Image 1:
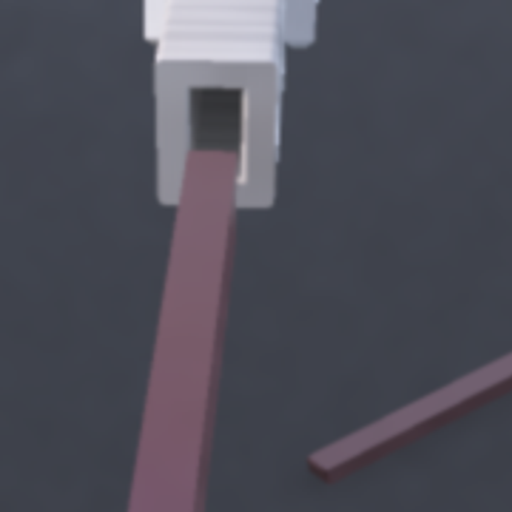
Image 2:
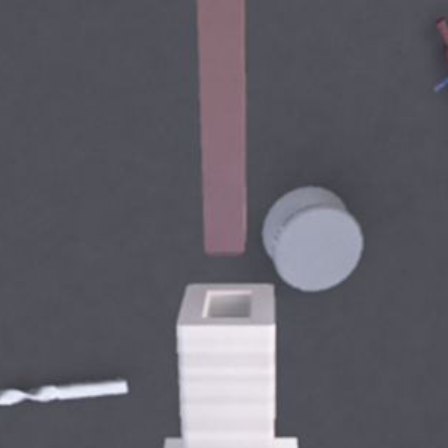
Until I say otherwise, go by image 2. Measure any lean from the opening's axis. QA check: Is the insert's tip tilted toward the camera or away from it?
The tip is tilted 3° away from the camera.
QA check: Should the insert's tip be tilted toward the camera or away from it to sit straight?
The tip should be tilted 3° toward the camera.
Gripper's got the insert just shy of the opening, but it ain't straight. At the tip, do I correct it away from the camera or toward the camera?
Toward
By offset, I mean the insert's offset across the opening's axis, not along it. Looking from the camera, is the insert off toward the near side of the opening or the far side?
Far side
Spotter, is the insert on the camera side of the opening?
No
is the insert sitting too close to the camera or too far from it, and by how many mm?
too far from the camera, 2 mm
